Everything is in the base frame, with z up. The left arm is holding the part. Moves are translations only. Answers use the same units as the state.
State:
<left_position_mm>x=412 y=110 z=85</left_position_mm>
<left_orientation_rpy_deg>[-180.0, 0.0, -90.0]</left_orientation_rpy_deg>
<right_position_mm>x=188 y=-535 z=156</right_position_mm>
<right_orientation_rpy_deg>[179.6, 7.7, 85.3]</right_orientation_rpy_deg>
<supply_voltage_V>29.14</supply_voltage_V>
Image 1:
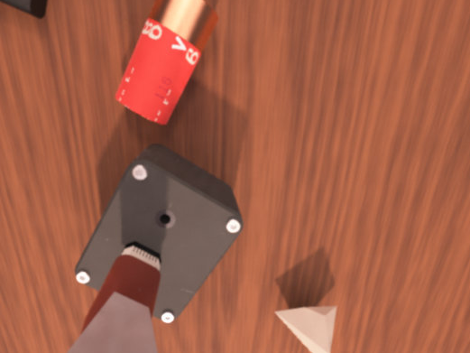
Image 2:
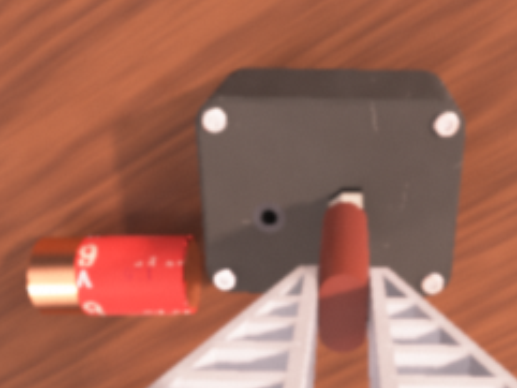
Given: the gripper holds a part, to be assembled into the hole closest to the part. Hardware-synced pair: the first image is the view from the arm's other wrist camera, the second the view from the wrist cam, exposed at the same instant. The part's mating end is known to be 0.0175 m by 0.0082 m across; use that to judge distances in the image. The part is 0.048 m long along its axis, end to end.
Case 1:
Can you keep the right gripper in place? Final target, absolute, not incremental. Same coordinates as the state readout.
x=188 y=-535 z=156
